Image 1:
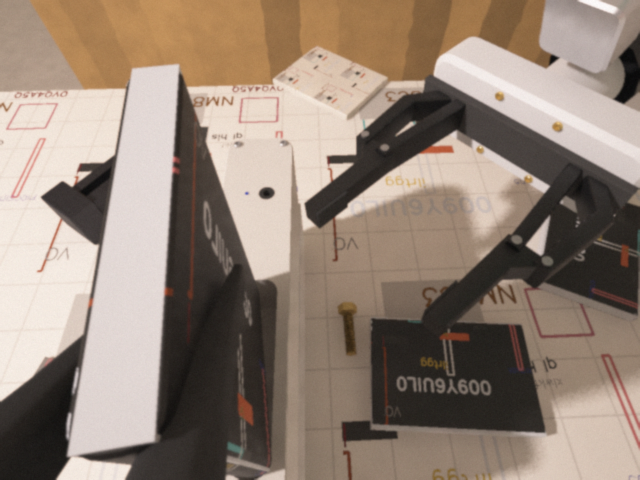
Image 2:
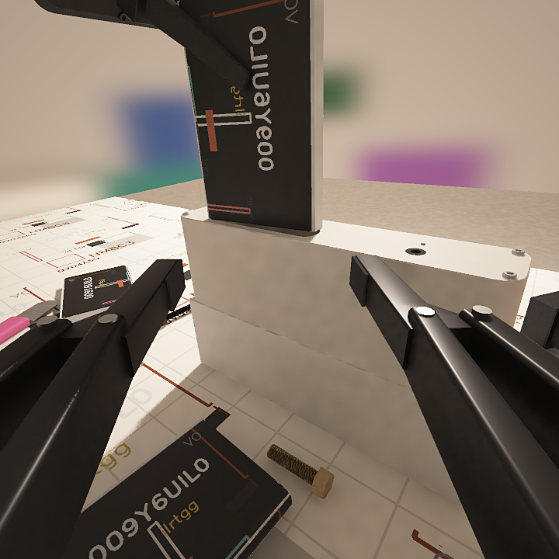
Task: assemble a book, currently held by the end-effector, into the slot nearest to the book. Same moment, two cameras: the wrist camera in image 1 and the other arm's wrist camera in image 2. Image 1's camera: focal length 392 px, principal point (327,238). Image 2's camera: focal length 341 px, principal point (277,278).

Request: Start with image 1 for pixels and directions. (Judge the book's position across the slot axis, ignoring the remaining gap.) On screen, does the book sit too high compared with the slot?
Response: No
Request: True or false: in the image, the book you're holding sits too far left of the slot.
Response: True
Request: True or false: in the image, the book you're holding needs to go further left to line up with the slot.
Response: False
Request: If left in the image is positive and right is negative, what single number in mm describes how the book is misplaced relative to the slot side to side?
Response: +1.9 mm
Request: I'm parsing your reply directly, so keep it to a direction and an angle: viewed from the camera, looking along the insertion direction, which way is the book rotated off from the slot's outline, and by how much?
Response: counterclockwise 7°
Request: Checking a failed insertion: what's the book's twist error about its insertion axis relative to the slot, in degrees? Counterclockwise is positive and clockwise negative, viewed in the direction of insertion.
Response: 7°
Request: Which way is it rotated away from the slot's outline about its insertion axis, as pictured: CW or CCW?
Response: CCW
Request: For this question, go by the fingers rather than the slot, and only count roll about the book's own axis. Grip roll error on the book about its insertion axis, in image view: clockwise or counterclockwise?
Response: counterclockwise
